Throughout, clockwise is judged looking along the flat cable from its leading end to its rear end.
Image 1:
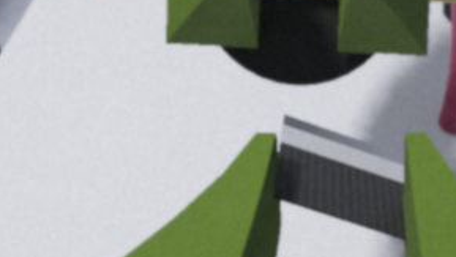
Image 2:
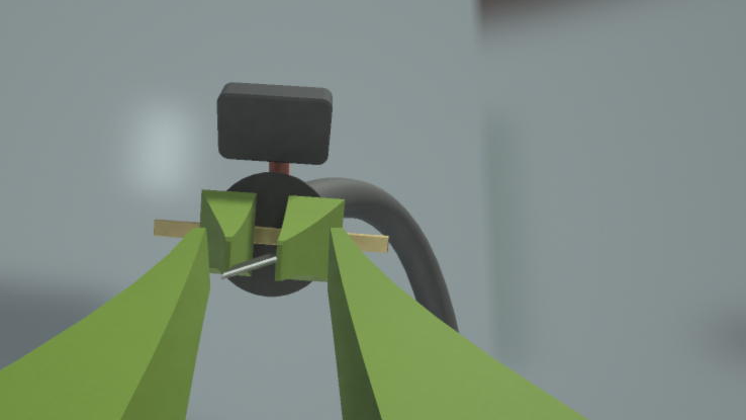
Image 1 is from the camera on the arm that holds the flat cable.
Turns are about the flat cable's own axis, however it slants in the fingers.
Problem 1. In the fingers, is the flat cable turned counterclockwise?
yes
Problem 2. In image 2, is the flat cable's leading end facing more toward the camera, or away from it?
toward
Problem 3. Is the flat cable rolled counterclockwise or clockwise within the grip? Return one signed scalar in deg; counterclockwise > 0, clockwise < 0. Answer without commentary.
+22
